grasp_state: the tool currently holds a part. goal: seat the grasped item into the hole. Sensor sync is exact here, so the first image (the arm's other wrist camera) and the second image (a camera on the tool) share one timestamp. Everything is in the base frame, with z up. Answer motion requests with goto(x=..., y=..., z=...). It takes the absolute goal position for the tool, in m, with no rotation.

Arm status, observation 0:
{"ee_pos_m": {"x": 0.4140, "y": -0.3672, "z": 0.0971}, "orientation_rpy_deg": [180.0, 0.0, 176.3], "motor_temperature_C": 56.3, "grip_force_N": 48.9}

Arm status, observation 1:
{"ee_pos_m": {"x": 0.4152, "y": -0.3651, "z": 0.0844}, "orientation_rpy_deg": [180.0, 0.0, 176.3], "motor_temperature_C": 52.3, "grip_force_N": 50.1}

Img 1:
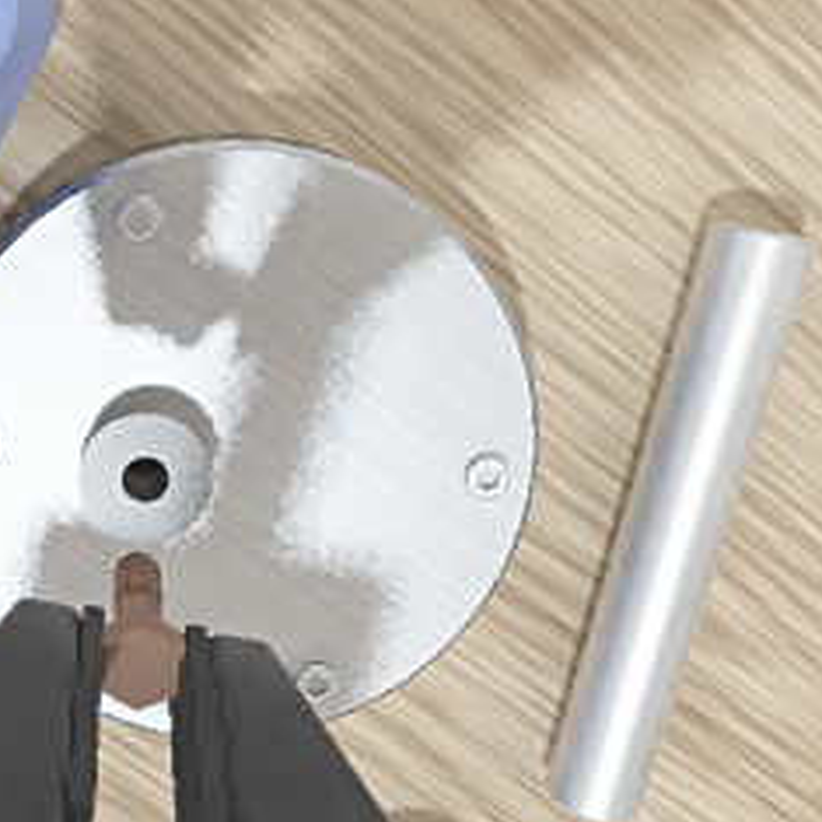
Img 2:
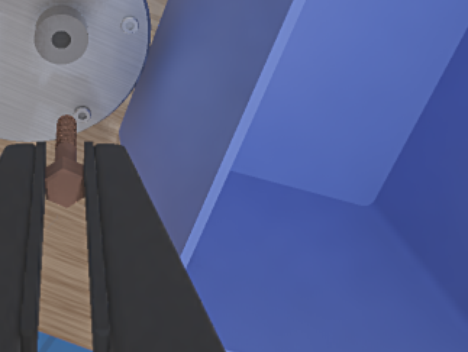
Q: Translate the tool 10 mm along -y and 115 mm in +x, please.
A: goto(x=0.5302, y=-0.3751, z=0.0844)
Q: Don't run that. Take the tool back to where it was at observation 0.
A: goto(x=0.4140, y=-0.3672, z=0.0971)
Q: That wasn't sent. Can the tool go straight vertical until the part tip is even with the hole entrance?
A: goto(x=0.4152, y=-0.3651, z=0.0422)
